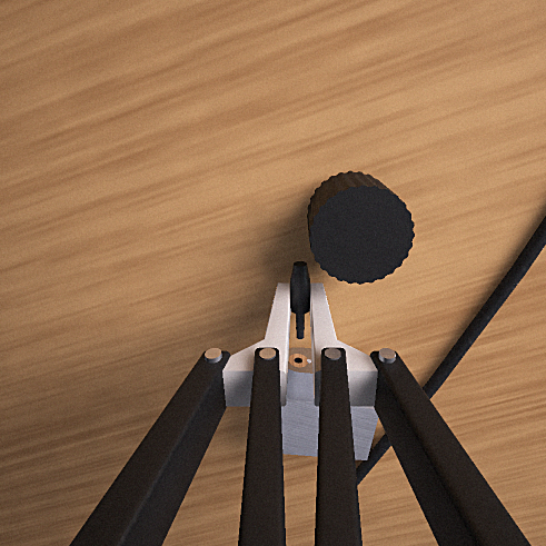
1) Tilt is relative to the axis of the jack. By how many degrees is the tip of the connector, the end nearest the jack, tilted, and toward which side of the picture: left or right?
7° to the right
